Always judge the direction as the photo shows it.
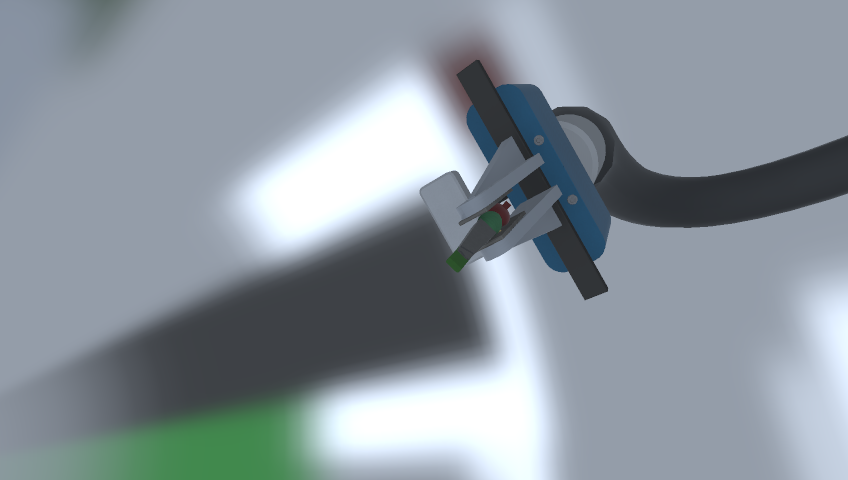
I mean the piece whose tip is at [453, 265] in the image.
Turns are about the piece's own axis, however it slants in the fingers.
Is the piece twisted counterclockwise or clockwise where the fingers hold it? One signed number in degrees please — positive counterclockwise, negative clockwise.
17
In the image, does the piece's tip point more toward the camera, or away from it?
Toward
